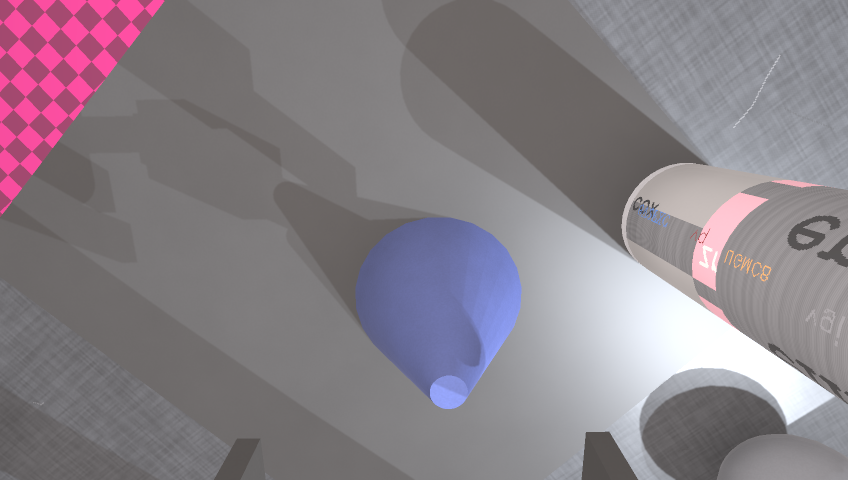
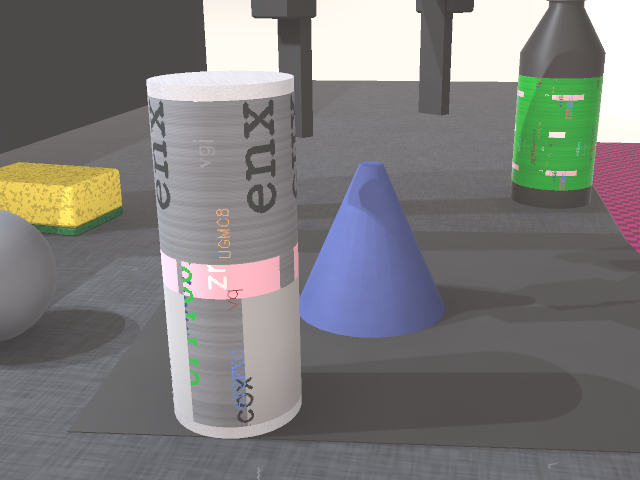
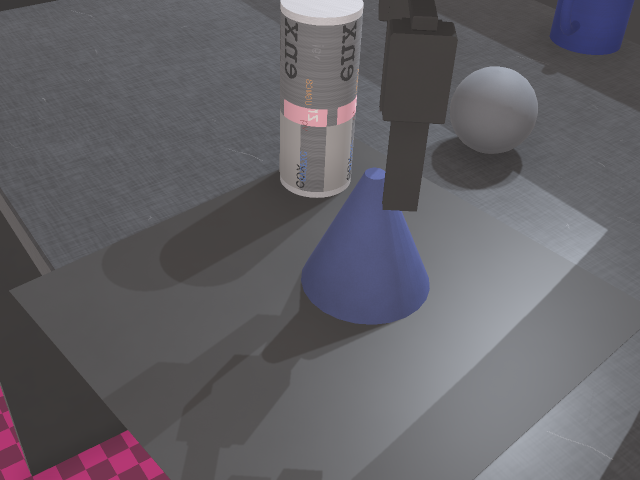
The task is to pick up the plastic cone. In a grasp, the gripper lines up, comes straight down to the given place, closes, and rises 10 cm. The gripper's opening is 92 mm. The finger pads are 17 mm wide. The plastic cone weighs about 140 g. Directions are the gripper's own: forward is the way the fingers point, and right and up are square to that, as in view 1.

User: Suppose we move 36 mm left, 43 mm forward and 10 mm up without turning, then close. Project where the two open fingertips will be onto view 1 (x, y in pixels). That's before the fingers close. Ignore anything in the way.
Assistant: (201, 358) and (449, 353)

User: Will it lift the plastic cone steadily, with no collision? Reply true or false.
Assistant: false

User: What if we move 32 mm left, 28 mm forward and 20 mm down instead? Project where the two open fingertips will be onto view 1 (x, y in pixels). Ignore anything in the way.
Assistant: (205, 453) and (463, 448)

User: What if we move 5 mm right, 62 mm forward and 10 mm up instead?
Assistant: (321, 332) and (545, 328)

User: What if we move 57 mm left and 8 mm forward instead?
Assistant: (85, 446) and (388, 440)
